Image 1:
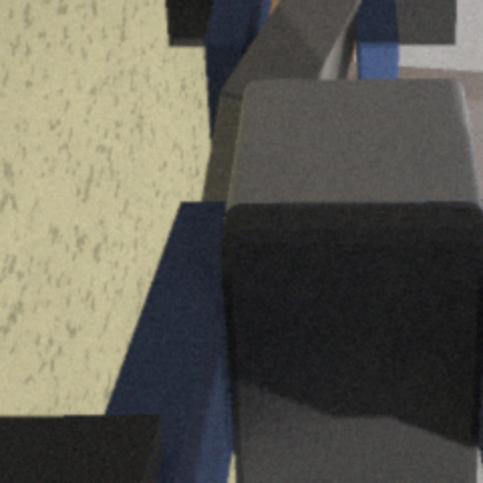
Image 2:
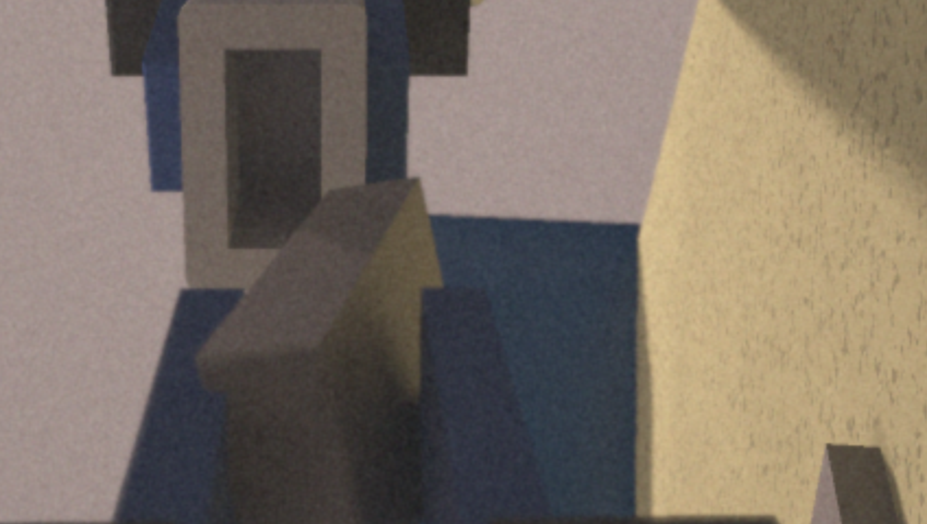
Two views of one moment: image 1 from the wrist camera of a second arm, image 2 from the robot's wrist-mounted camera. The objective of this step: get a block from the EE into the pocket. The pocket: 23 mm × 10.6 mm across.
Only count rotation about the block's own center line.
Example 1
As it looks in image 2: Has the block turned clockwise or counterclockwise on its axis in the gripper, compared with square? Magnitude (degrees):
counterclockwise, 12°
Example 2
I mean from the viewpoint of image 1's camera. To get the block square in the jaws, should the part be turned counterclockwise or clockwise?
counterclockwise
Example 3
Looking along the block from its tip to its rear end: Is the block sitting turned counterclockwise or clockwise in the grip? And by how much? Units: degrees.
clockwise, 12°
